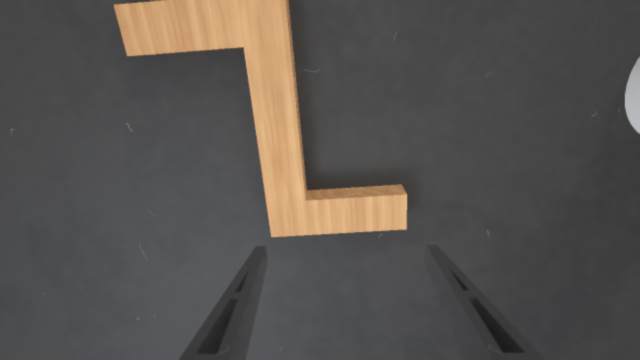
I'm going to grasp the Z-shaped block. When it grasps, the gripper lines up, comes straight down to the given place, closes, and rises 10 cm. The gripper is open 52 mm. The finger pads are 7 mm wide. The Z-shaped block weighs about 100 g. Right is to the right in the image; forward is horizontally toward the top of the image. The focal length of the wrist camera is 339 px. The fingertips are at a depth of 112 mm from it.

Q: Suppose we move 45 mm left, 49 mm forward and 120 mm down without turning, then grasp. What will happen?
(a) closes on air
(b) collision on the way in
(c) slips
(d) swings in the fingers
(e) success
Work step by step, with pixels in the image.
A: Open fingertips: (219, 73) and (305, 72)
Their height above the table: 31 mm
Way in: clear.
Between the pads: nothing. They close 11 mm short of it.
Answer: a
